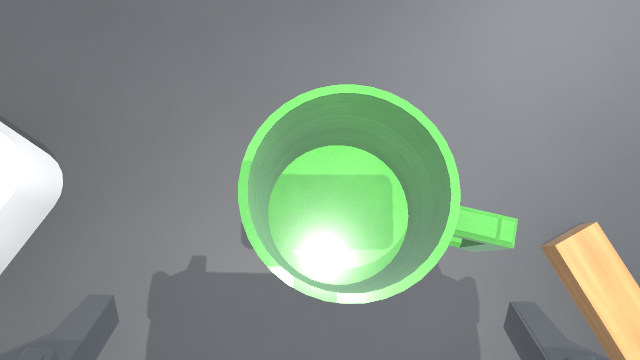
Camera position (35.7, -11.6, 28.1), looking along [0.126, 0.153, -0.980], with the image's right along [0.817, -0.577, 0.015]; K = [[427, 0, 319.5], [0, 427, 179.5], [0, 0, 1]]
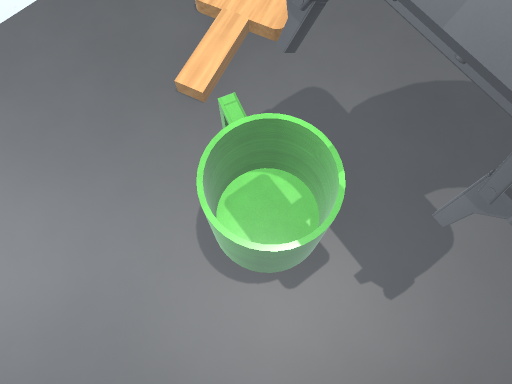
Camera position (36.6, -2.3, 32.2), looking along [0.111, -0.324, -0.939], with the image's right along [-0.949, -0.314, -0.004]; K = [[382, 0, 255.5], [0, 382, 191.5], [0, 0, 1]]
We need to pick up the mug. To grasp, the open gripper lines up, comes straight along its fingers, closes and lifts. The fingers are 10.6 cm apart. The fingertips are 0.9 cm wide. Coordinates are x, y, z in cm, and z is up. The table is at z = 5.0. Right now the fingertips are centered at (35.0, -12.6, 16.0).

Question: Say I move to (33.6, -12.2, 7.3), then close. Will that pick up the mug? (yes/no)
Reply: no

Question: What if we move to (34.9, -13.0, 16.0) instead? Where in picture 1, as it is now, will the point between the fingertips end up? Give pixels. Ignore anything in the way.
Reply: (318, 328)

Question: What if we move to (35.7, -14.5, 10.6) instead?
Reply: (353, 328)

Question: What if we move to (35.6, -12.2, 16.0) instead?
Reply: (322, 286)

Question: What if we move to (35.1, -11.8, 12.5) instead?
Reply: (302, 280)

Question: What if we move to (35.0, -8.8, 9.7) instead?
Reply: (263, 222)

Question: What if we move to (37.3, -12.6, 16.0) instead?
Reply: (379, 262)

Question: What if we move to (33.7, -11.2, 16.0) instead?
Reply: (244, 299)
